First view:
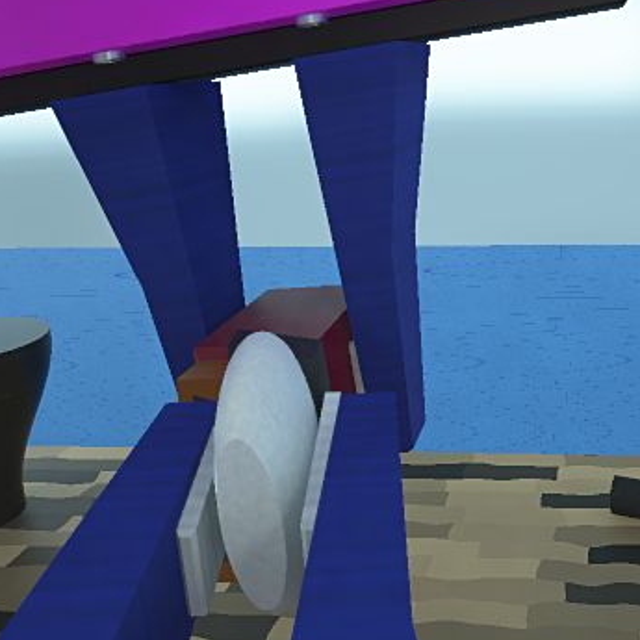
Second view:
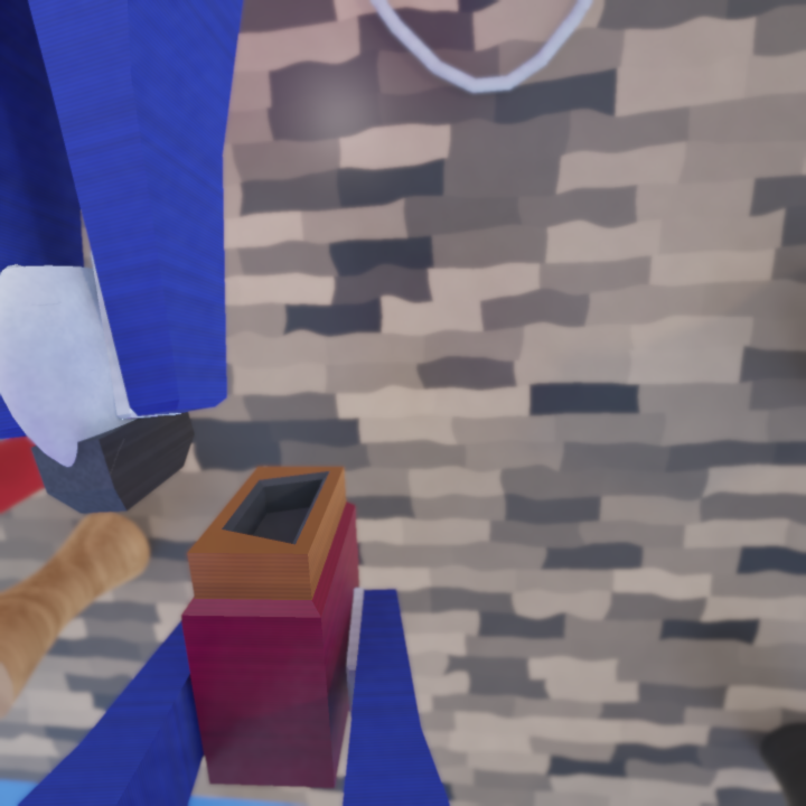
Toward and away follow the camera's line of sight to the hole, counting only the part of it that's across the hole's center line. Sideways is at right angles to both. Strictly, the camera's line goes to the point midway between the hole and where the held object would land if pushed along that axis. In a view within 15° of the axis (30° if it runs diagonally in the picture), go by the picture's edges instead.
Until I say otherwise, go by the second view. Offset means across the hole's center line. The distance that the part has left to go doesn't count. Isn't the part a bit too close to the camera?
Yes
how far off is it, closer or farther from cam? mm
closer, 9 mm
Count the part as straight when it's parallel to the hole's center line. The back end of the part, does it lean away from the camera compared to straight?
Yes
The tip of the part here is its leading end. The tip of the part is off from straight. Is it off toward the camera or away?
toward
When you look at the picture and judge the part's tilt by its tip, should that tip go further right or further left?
The tip should go further left.
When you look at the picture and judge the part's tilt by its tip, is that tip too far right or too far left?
The tip is too far right.
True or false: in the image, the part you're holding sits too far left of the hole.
True
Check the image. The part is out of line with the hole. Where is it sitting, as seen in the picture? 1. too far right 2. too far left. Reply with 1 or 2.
2
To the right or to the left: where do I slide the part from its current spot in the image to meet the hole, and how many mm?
To the right, 19 mm
